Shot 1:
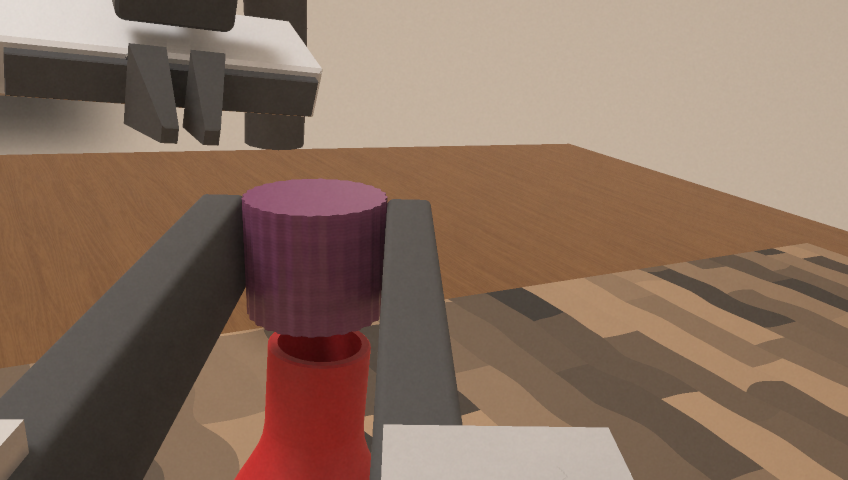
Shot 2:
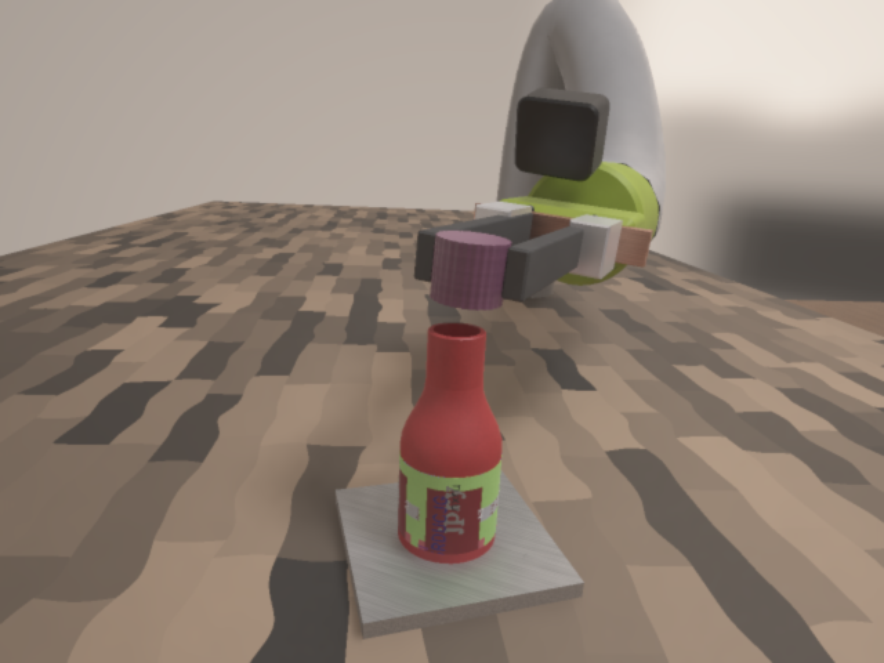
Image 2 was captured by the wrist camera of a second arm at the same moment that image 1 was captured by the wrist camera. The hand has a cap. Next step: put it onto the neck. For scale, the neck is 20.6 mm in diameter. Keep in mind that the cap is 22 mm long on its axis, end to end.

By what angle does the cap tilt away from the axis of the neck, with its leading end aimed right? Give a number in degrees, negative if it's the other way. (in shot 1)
3.9

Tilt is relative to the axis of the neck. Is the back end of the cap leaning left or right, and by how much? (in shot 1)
Left, 3.9°

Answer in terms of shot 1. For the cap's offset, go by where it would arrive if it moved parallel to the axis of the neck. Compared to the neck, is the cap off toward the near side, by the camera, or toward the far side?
Toward the near side, 5.4 mm.

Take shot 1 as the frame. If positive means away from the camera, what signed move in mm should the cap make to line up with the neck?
+5.4 mm

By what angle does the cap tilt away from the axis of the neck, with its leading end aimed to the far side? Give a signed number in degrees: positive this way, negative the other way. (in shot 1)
-0.4
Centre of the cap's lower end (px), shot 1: (317, 307)
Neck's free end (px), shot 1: (319, 341)
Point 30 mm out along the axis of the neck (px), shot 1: (329, 199)
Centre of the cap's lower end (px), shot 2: (466, 299)
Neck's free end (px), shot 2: (457, 330)
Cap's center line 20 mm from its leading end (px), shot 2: (473, 243)
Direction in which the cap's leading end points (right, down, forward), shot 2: [-0.11, 0.94, 0.31]
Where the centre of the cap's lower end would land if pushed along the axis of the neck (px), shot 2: (464, 326)
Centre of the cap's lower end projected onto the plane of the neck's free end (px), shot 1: (314, 354)

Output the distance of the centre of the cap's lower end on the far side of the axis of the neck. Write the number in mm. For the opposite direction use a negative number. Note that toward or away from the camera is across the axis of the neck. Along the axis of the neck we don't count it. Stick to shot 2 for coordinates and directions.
4.8
